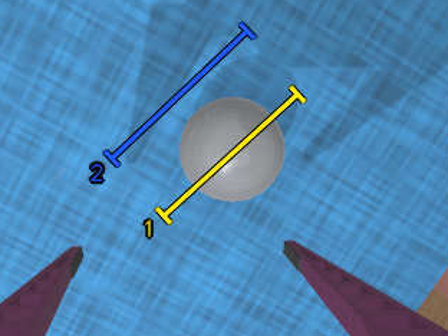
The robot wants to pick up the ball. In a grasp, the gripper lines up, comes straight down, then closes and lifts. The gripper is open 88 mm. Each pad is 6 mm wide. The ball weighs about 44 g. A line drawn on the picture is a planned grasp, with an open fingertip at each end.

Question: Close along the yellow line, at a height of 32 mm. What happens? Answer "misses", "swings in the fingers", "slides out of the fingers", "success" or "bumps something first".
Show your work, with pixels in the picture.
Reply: Open fingertips: (163, 215) and (297, 94)
Way in: clear.
The fingers overlap it by 20 mm from their tips.
Width at the pads: 49 mm
Once gripped, the pads press on it about 10° from head-on.
Weight: about 44 g
Center of mass: (230, 149), 1 mm horizontally from the middle of where it's gripped
The pads can hold that.
Answer: success
